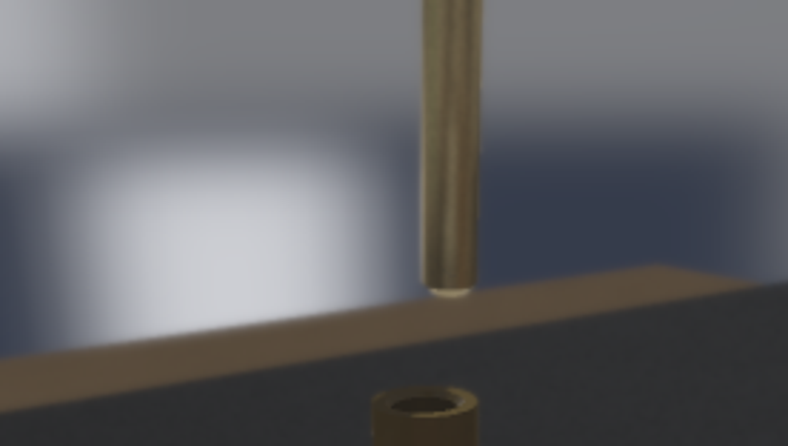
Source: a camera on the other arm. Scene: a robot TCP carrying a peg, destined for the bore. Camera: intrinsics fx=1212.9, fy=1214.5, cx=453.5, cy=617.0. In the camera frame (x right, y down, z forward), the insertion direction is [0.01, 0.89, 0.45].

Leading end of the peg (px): (449, 291)
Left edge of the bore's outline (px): (390, 401)
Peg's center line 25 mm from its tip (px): (452, 27)
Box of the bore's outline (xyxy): [391, 391, 457, 411]
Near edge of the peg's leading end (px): (449, 296)
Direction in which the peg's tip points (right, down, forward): [-0.01, 0.86, 0.51]
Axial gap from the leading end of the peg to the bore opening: 0.0084 m
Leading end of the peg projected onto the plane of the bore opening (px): (450, 370)
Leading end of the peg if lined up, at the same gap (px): (422, 316)

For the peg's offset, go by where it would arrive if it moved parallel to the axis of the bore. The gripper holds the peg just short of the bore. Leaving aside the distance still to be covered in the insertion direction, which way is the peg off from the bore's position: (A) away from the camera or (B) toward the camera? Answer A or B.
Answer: A

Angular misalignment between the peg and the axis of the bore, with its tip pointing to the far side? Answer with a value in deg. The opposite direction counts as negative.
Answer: 4

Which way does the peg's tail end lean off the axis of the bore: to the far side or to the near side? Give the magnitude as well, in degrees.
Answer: Near side, 4°

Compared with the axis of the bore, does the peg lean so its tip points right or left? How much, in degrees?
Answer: Left, 1°
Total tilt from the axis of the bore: 4°
